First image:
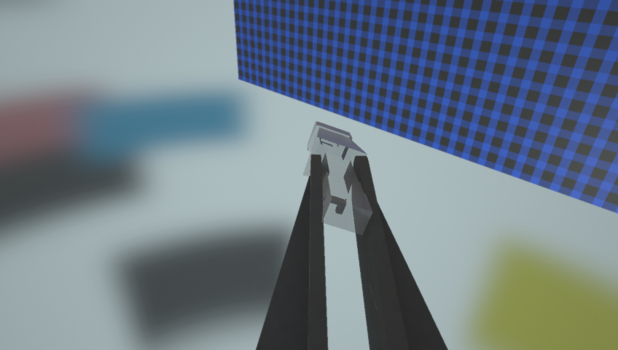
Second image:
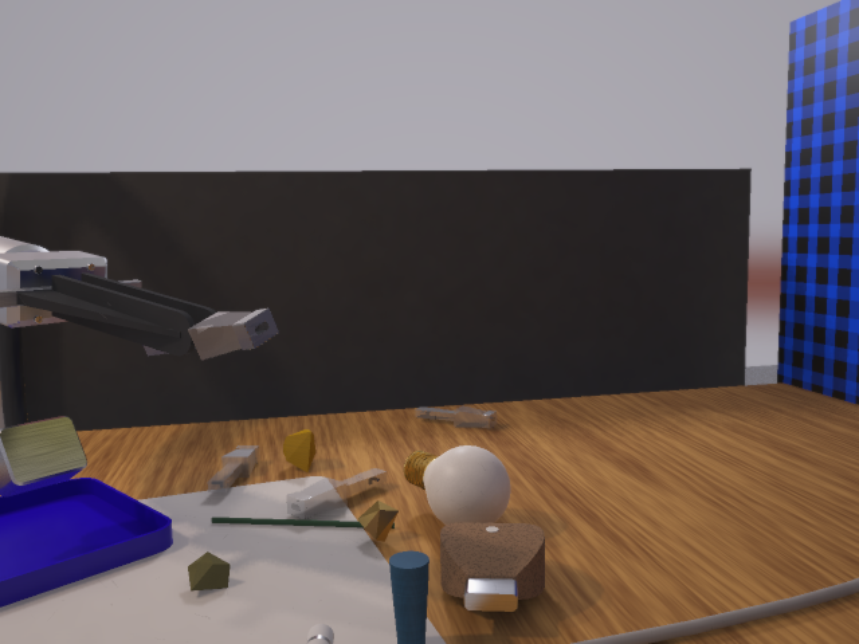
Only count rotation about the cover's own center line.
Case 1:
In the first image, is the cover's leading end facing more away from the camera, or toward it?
Away

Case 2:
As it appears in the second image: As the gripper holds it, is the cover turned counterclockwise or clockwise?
Counterclockwise

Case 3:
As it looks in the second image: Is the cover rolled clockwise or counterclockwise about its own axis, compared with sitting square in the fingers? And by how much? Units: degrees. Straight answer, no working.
Counterclockwise, 18°

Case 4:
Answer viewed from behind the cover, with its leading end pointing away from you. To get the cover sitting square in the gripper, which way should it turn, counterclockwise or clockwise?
Counterclockwise

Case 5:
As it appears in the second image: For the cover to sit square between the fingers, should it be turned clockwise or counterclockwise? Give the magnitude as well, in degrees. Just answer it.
Clockwise, 18°

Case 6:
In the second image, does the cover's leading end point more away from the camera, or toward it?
Toward
